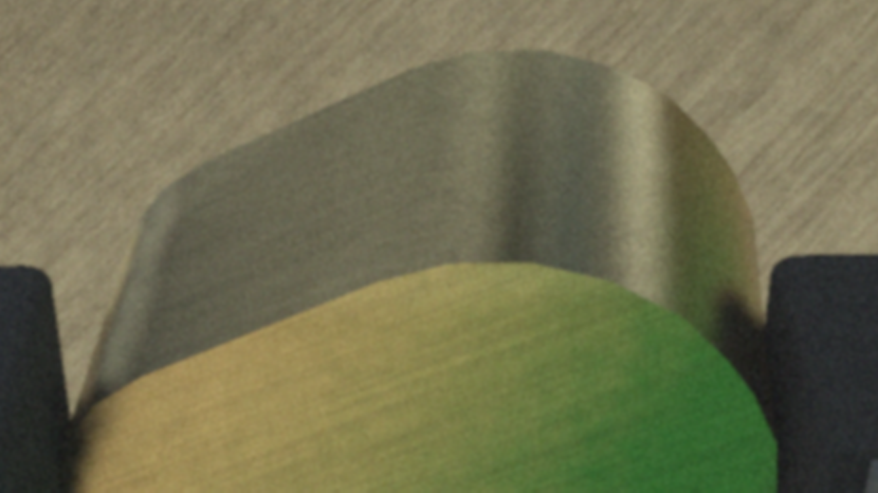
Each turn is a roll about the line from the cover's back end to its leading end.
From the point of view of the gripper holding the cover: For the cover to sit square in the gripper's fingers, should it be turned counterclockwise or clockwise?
Clockwise

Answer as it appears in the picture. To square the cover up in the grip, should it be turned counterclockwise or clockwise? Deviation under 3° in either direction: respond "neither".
Clockwise

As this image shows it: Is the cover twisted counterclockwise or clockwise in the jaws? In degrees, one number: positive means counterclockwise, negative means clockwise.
32

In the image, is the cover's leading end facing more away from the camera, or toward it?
Away
